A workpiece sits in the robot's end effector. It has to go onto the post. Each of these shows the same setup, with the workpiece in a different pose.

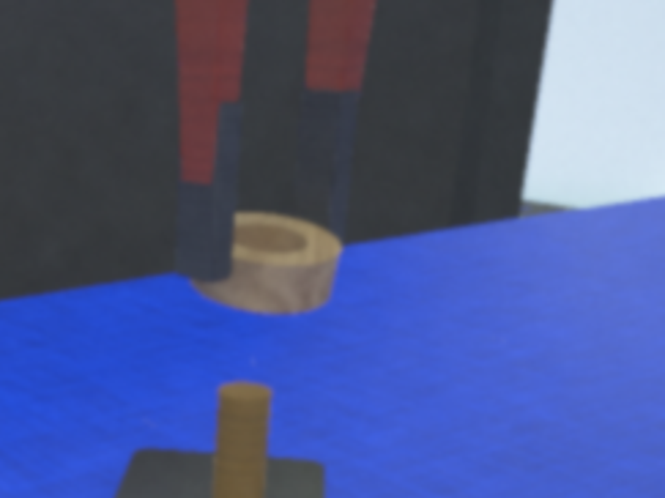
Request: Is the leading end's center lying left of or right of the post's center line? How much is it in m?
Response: Right, 0.0015 m

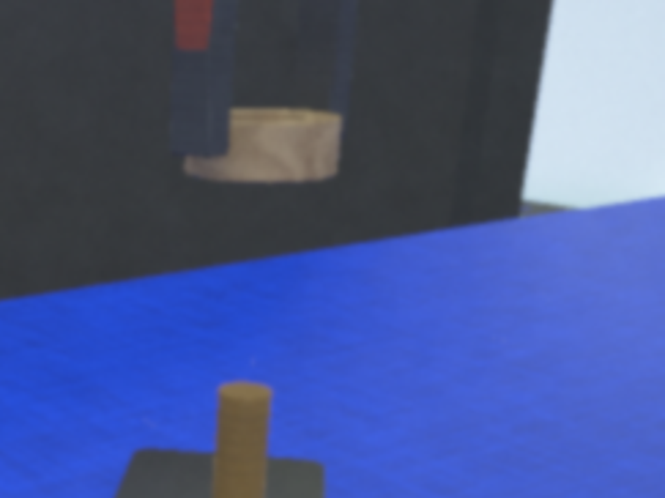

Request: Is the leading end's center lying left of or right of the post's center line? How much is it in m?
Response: 0.0000 m
